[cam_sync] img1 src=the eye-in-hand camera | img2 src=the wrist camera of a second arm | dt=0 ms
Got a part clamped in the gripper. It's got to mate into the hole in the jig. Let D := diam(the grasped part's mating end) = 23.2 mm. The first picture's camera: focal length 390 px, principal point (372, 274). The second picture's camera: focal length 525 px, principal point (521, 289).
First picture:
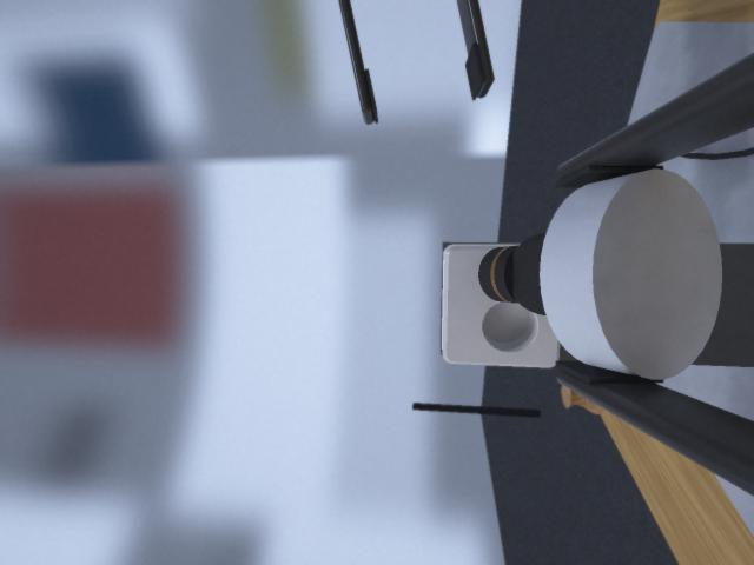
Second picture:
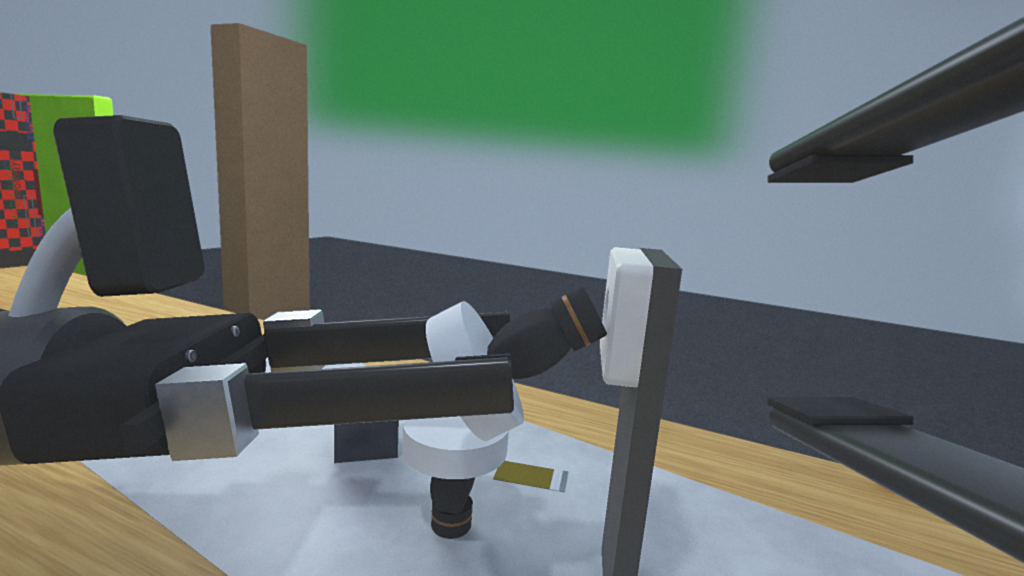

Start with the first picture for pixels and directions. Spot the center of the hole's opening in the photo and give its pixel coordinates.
(510, 326)
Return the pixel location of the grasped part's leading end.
(499, 274)
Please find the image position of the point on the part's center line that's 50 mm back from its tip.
(611, 274)
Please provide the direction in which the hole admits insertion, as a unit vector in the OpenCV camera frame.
[0.13, -0.14, 0.98]
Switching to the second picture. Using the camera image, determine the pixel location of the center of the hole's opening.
(605, 313)
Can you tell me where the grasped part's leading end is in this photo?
(595, 310)
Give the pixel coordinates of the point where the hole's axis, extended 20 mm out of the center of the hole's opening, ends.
(563, 308)
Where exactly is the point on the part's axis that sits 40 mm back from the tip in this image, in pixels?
(511, 352)
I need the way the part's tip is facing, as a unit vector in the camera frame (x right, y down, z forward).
[0.89, -0.45, -0.07]
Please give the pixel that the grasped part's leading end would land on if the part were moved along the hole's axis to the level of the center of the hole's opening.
(609, 312)
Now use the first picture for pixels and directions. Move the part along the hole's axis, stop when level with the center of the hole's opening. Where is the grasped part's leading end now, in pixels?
(496, 272)
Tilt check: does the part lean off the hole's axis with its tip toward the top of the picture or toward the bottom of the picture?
Down
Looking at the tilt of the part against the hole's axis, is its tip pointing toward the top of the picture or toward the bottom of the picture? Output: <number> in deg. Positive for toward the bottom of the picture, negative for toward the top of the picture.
8
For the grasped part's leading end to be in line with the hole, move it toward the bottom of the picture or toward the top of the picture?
Down
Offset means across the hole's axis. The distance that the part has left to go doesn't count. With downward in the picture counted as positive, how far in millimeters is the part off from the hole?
-24.4 mm
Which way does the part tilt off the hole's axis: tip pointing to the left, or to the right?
Left
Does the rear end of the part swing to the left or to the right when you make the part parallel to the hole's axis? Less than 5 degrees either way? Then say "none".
Left
